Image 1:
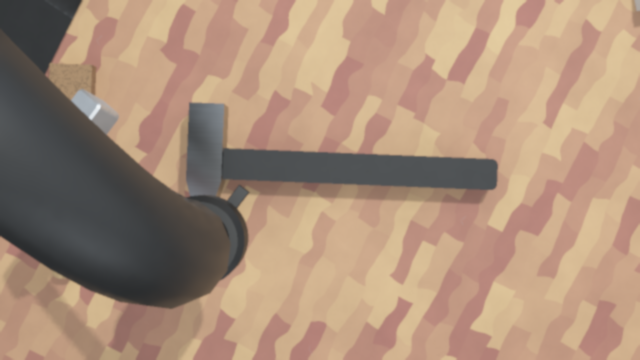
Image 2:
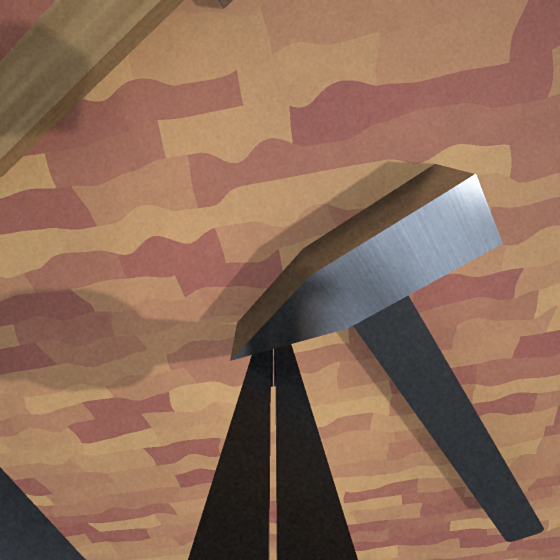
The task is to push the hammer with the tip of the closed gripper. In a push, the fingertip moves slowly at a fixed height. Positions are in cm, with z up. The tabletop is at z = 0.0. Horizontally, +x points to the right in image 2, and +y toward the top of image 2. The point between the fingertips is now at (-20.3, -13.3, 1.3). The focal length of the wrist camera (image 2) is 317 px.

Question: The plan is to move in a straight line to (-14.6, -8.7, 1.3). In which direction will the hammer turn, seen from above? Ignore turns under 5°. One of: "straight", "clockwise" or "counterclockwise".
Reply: straight
